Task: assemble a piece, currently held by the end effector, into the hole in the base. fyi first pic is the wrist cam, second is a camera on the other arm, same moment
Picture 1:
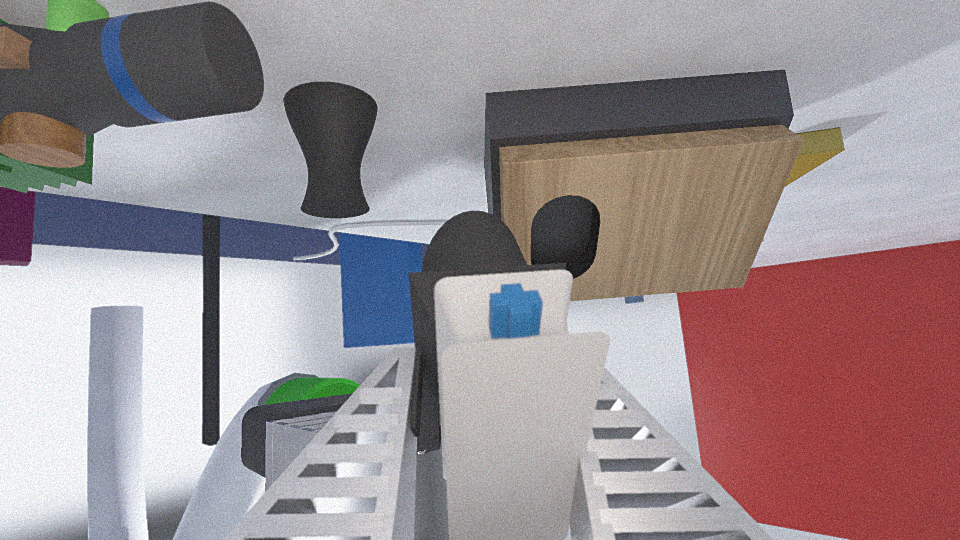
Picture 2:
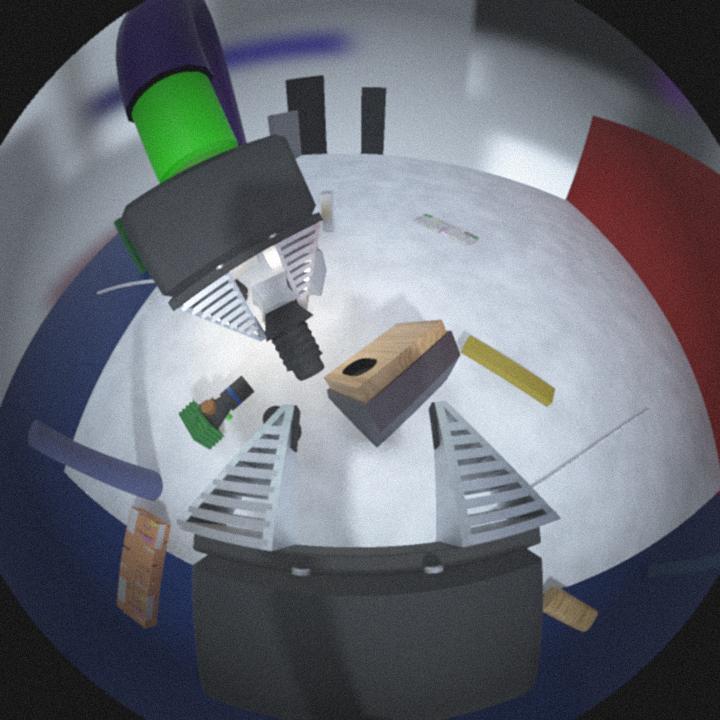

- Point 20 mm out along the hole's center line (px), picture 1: (579, 283)
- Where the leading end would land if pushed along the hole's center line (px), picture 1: (466, 234)

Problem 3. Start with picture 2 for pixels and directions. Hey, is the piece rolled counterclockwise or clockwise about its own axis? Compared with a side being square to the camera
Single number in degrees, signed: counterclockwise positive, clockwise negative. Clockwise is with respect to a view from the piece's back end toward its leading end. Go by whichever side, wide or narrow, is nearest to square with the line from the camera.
+8

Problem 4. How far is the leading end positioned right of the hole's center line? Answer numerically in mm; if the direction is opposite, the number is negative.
-30.4

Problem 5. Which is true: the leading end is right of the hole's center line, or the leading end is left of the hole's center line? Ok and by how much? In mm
Left, 30.4 mm

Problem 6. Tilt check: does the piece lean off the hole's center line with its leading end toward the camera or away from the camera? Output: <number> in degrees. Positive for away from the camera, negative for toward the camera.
-8

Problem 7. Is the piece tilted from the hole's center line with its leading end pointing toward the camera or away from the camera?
Toward
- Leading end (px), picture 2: (310, 373)
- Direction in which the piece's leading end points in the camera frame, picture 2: [0.44, 0.88, 0.19]
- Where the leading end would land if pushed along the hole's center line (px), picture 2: (321, 391)
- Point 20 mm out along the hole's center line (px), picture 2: (345, 342)

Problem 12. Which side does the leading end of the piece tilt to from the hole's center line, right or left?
Left

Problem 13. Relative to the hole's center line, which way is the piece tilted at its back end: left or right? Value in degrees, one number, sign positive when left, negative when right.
-3
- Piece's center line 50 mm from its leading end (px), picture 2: (275, 305)
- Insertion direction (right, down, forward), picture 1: [-0.06, -0.62, 0.78]
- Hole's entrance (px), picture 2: (359, 366)
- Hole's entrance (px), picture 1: (564, 241)

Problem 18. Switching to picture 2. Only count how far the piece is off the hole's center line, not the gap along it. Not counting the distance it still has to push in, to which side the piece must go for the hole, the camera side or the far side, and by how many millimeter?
To the far side, 3.7 mm.

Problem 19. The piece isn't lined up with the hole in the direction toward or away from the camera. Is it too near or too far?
Too near

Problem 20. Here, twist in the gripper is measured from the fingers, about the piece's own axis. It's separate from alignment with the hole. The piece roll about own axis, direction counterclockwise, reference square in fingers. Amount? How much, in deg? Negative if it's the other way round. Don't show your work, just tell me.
-2
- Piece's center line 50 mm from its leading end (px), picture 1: (502, 404)
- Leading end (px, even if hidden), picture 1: (468, 264)

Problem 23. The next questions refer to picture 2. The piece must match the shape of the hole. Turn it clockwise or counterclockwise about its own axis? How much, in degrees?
Counterclockwise, 5 degrees
